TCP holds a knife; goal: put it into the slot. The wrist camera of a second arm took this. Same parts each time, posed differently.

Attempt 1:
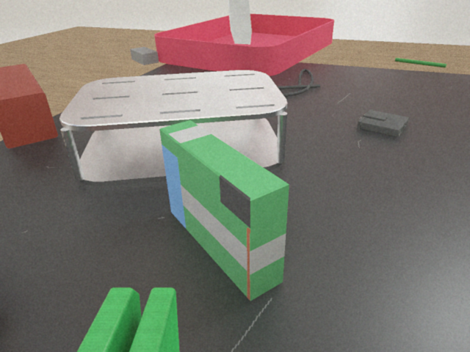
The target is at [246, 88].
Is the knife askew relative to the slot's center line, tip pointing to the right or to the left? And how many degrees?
Right, 5 degrees
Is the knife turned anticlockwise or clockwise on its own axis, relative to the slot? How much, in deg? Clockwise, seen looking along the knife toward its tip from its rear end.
Anticlockwise, 44 degrees
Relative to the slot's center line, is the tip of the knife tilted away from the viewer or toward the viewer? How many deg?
Toward, 19 degrees
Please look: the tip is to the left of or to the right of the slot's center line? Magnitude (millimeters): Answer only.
Left, 2.3 mm
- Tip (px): [242, 43]
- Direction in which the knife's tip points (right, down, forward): [0.11, 0.97, 0.22]
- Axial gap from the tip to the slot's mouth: 24.1 mm

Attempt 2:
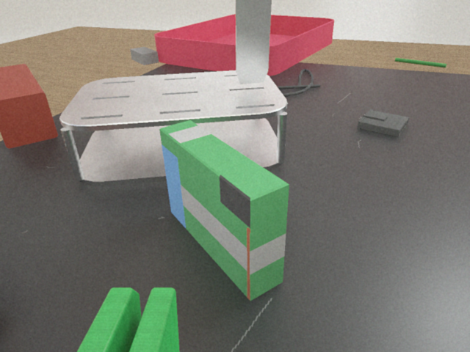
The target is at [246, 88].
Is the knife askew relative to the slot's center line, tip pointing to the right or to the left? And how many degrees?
Left, 1 degree
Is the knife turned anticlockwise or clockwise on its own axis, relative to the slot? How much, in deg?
Anticlockwise, 1 degree
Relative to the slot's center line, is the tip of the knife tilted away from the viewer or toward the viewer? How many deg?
Away, 10 degrees
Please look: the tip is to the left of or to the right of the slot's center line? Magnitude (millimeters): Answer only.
Right, 3.3 mm
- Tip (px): [251, 83]
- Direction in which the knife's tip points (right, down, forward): [0.01, 0.75, 0.66]
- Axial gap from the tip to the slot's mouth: 3.0 mm
